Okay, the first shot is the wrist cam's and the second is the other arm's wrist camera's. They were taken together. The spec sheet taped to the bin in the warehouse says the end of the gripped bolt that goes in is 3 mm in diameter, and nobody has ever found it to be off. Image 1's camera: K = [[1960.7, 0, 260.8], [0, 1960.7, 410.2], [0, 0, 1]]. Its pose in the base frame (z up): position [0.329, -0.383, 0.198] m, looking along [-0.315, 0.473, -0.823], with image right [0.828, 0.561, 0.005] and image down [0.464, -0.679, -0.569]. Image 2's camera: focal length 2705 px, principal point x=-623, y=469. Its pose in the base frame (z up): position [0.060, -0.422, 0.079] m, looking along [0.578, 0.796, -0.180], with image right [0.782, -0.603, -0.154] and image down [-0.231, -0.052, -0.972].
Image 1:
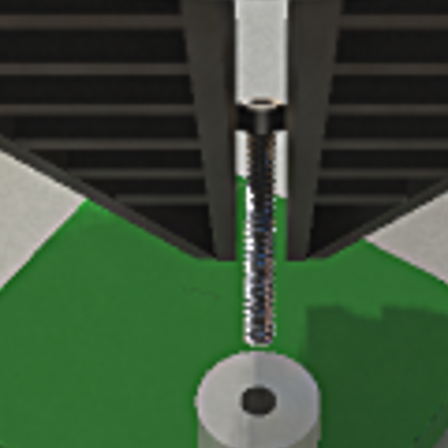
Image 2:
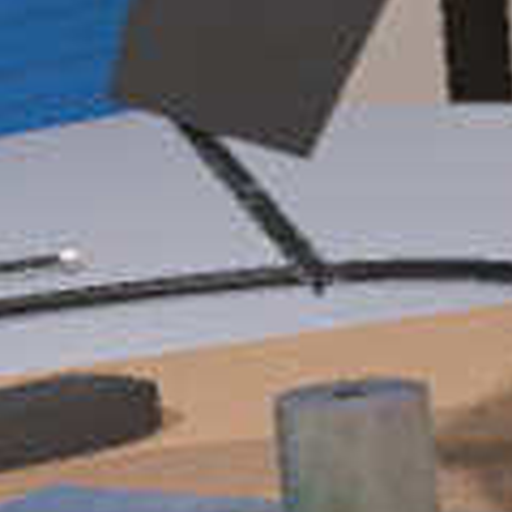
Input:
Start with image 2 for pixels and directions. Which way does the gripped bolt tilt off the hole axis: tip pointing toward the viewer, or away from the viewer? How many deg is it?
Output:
0°
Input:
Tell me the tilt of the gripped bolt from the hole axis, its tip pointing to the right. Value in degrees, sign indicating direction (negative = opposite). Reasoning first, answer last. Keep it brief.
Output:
Tip at x=330, y=288
10 mm back along its center line: x=254, y=200
If it were straight, that would be at x=319, y=173
The difference has a component of 67.2 px to the left
At about 12.26 px/mm, that's 67.2 / 12.26 = 5.5 mm
Its top leans asin(5.5 / 10) = 33° that way, so its tip points to the right
=> 33
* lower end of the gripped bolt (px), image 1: x=259, y=341
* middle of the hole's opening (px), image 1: x=258, y=401
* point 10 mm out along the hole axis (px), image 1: x=258, y=344
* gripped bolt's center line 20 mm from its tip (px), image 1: x=260, y=147
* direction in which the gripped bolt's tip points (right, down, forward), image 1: [-0.01, 0.93, 0.38]
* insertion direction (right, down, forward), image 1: [-0.01, 0.57, 0.82]
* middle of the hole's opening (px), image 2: x=349, y=393
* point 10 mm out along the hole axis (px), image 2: x=339, y=280
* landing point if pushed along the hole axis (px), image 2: x=339, y=394
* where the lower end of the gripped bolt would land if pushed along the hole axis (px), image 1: x=258, y=394
